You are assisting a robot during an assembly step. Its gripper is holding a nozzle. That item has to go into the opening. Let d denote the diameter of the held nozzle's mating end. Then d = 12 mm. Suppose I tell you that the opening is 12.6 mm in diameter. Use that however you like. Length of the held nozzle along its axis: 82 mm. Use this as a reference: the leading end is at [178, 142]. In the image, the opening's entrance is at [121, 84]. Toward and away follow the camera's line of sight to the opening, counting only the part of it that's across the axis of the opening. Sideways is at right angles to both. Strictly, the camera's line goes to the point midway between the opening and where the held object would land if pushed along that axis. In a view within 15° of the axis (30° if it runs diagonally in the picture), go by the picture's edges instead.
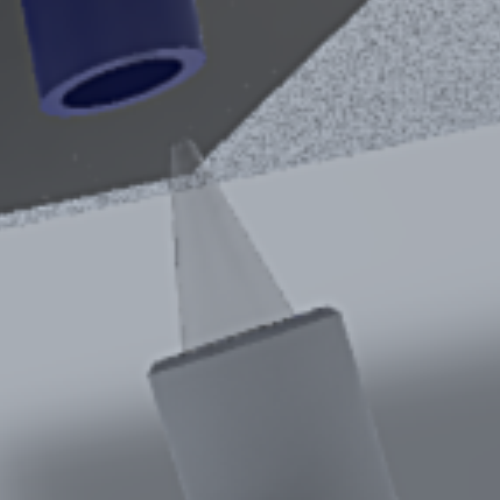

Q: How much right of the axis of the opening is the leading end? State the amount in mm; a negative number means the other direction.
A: +5
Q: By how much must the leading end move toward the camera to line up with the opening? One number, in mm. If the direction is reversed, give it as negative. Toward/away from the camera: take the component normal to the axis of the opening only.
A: +4
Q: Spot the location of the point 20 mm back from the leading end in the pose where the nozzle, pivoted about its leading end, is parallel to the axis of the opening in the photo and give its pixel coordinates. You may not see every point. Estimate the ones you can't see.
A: [212, 325]
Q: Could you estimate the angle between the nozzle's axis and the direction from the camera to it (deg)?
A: 82
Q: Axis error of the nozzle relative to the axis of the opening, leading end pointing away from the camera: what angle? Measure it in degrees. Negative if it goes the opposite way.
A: -5
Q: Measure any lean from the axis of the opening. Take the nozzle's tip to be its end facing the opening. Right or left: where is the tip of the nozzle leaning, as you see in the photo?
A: left
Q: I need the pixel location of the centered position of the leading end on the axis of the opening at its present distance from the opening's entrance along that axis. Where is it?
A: [132, 146]
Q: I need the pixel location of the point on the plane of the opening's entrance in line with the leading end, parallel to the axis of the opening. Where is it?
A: [167, 81]
